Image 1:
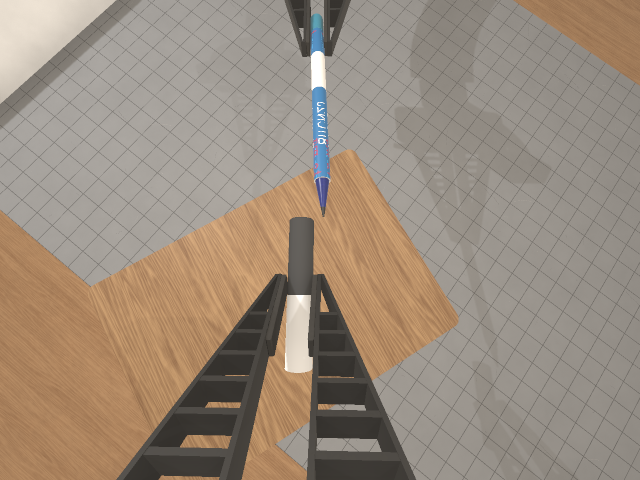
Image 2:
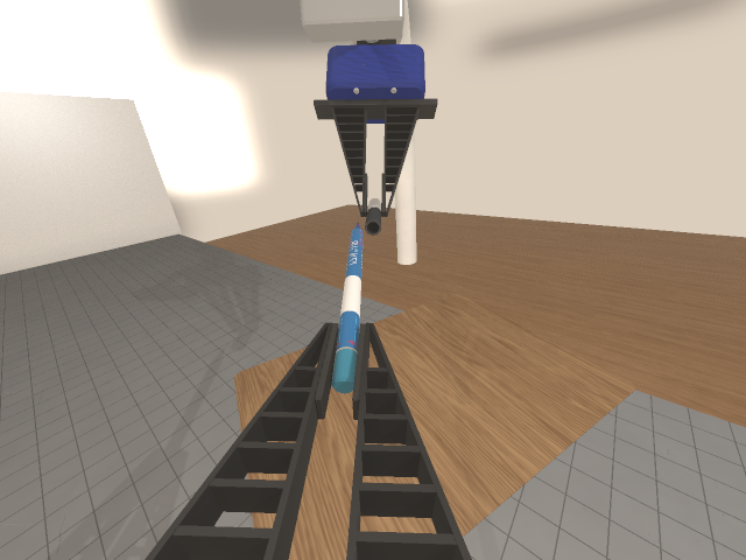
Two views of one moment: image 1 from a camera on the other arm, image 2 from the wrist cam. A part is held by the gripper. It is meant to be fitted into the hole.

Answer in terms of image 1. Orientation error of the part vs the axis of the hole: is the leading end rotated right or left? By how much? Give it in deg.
Right, 1.8°
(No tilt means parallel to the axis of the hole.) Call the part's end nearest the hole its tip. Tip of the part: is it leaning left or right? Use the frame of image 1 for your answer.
Right.
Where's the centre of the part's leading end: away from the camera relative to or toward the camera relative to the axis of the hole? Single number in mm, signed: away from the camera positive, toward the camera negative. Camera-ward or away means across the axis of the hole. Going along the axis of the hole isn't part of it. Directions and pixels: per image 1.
-5.1
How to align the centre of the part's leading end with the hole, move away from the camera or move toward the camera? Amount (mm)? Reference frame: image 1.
Away, 5.1 mm
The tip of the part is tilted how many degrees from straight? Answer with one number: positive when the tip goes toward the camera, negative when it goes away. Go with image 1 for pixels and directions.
+5.2°
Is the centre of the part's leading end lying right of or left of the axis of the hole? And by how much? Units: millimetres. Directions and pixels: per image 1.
Right, 11.3 mm
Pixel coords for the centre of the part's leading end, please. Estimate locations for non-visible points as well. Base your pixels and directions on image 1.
[323, 216]
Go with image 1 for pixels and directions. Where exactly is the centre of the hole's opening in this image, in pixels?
[301, 220]
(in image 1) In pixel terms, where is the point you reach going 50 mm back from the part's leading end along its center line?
[320, 136]
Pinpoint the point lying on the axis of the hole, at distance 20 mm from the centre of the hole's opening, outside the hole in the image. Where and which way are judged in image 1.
[302, 185]
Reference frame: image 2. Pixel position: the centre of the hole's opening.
[373, 227]
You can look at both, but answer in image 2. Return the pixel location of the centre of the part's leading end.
[358, 222]
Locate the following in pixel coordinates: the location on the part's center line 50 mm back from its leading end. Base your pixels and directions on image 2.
[355, 253]
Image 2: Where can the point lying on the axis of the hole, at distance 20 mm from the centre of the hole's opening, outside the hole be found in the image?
[372, 236]
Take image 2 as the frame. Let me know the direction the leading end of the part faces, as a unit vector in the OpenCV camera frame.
[-0.01, -0.56, 0.83]
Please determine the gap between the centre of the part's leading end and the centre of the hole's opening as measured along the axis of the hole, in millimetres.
0.5 mm
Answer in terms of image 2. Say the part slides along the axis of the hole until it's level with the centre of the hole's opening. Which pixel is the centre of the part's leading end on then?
[358, 222]
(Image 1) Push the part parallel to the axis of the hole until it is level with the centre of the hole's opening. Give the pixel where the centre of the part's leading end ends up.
[323, 217]
